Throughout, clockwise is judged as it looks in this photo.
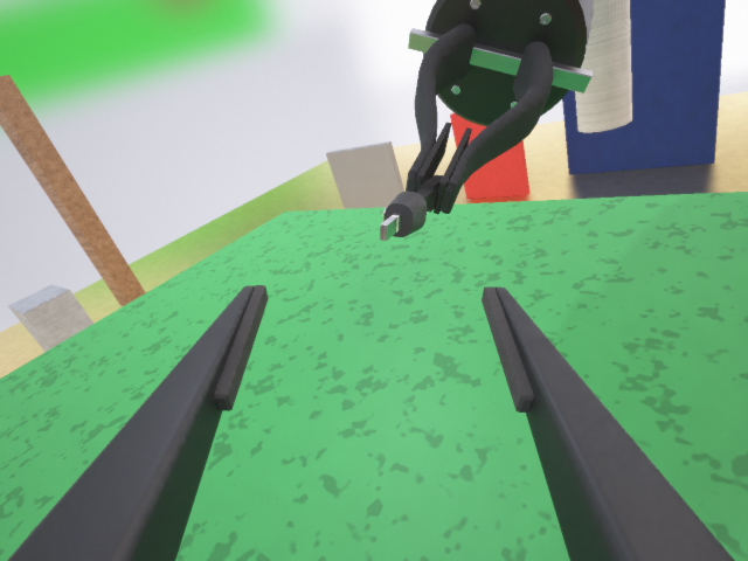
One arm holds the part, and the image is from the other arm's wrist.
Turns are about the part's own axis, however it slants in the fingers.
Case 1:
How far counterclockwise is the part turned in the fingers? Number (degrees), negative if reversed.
+11
